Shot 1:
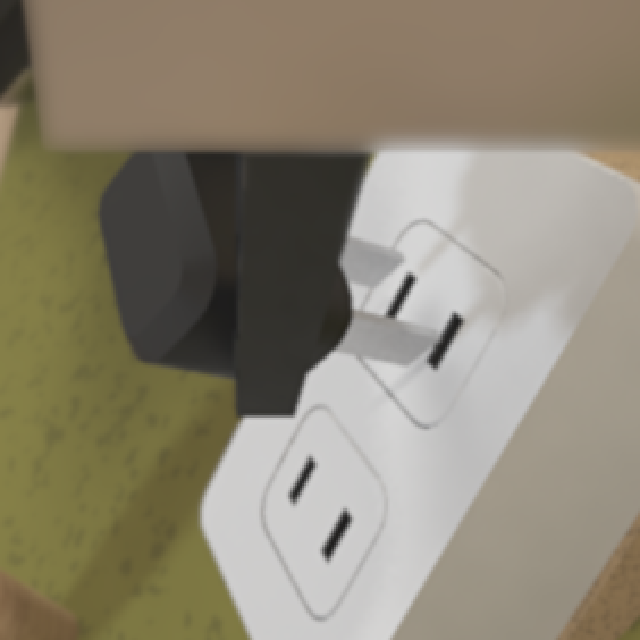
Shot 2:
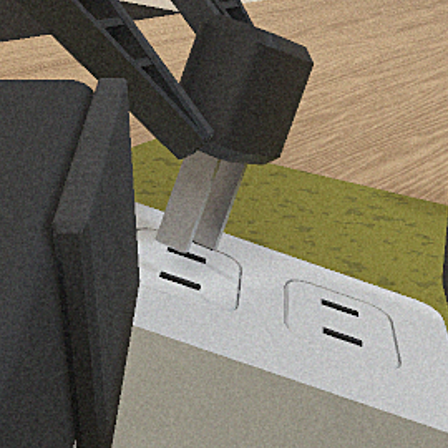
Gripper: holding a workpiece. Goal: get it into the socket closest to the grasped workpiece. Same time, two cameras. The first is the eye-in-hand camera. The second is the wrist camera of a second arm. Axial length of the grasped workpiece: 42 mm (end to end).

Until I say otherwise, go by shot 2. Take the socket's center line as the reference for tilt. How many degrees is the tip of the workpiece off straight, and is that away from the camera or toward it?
10.8°, toward the camera

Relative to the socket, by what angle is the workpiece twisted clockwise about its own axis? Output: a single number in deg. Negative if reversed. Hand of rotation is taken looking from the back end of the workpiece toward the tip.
24.8
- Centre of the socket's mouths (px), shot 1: (421,318)
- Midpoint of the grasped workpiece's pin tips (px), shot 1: (406,309)
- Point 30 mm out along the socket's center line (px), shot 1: (227,252)
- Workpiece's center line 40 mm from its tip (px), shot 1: (150,241)
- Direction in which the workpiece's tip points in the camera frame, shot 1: [0.80, 0.21, 0.56]
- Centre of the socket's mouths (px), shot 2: (183,267)
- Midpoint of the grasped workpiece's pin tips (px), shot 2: (186,246)
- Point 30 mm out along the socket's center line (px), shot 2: (238,118)
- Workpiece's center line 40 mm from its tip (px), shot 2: (260,39)
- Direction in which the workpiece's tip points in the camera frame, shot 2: [-0.34, 0.94, 0.09]
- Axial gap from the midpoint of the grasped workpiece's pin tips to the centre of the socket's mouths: 3.7 mm
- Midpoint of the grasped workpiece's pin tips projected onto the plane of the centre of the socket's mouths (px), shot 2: (179,263)
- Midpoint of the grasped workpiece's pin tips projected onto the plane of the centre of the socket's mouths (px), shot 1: (428,316)
